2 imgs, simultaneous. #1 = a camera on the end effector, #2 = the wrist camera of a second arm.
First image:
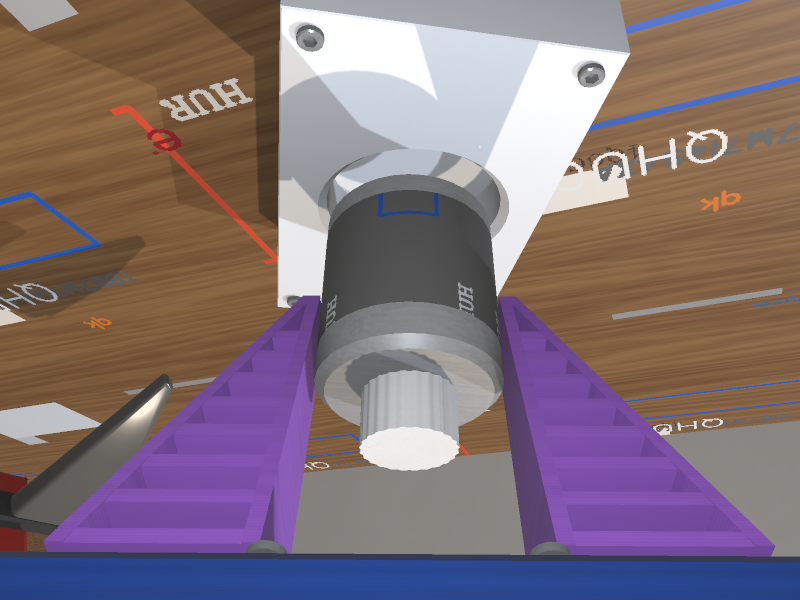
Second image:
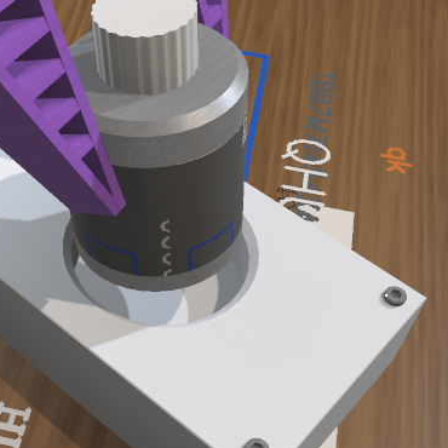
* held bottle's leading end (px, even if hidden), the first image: (409, 227)
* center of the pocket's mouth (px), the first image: (413, 212)
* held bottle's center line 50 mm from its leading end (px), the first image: (409, 413)
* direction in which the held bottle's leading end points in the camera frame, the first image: [0.00, -0.80, 0.60]
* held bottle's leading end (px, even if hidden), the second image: (158, 234)
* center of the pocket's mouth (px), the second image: (161, 246)
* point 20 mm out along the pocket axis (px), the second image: (167, 187)
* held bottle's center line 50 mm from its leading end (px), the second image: (146, 46)
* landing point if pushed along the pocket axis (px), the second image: (157, 248)
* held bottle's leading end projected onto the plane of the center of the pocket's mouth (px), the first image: (409, 211)

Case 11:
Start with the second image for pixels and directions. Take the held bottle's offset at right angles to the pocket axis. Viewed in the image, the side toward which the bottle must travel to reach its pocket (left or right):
Right

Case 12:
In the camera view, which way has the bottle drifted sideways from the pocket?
To the left

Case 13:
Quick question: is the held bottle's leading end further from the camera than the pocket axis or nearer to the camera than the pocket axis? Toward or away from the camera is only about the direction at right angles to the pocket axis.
nearer

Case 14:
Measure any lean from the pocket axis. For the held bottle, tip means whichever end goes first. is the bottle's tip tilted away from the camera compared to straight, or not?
no
